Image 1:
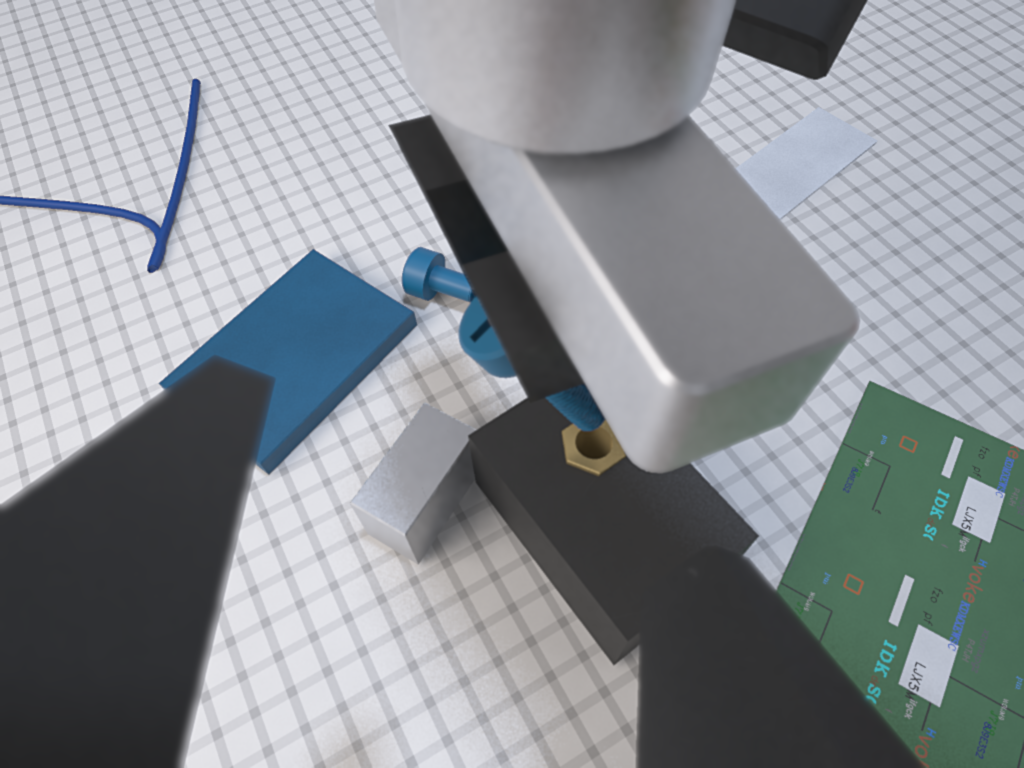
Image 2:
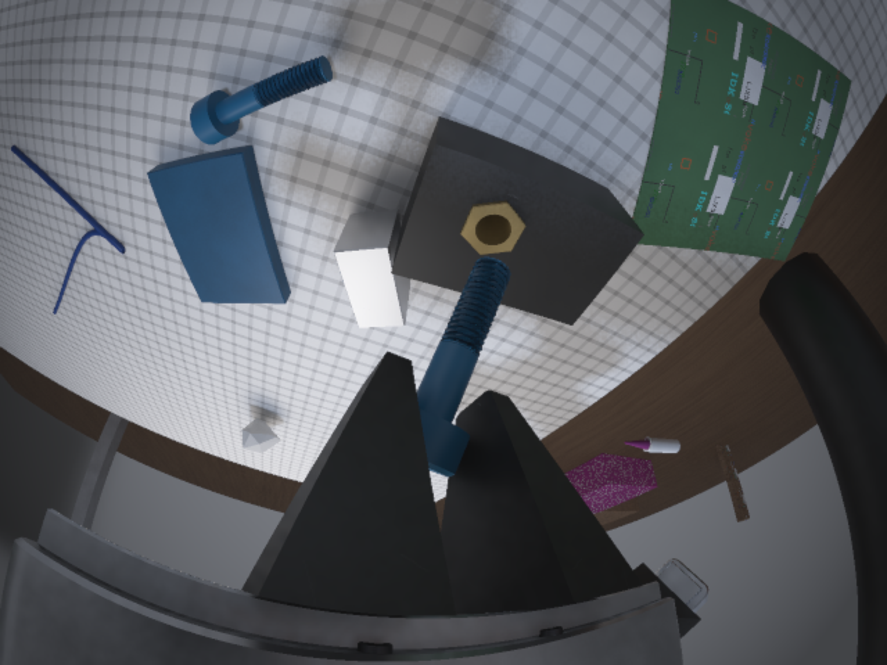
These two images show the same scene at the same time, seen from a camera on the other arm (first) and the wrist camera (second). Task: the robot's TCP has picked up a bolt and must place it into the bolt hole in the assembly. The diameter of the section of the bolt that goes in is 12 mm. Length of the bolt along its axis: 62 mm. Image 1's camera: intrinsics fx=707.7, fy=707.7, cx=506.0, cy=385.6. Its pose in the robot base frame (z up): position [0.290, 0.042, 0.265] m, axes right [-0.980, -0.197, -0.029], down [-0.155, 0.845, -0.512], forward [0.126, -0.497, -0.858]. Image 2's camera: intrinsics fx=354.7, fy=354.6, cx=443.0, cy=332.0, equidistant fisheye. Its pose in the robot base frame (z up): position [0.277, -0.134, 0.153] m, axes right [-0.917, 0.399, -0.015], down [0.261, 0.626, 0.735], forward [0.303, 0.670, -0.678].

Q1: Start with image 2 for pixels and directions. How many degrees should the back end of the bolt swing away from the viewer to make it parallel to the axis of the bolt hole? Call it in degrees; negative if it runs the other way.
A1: -12
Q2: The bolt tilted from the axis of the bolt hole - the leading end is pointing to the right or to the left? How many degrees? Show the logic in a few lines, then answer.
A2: Leading end at [493, 268]
50 mm back along its center line: [428, 419]
If it were straight, that would be at [511, 411]
The difference has a component of 89.6 px to the left
At about 4.23 px/mm, that's 89.6 / 4.23 = 21.2 mm
Its back end leans asin(21.2 / 50) = 25° that way, so its leading end points to the right
=> 25 deg right
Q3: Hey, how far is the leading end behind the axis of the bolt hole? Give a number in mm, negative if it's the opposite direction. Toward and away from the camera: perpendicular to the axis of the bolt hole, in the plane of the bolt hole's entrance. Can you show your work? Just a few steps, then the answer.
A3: Image 2: leading end at [493, 268], bolt hole at [493, 230]
Image 1: leading end at [590, 414], bolt hole at [593, 442]
Let g be the gap along the axis, d the offset away from image 2's camera, and s the offset to the right in image 2
s ≈ -2.2 mm
In image 2 it looks 11.8 mm out along the axis: 0.52 g + 0.85 d + 0.01 s = 11.8
In image 1 it looks 8.5 mm out along the axis: 0.45 g - 0.88 d - 0.15 s = 8.5
Solving: g = 20.6 mm, d = 1.3 mm
=> +1.3
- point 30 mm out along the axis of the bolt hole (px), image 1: [601, 399]
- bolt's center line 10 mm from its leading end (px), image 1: [577, 402]
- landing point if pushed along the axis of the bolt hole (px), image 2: [487, 234]
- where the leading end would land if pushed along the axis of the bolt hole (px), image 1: [586, 443]
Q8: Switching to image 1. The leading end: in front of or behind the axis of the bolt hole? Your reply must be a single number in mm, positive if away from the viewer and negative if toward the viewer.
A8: -0.9
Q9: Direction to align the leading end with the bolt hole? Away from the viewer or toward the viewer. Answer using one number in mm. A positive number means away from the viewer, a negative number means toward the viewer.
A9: +0.9
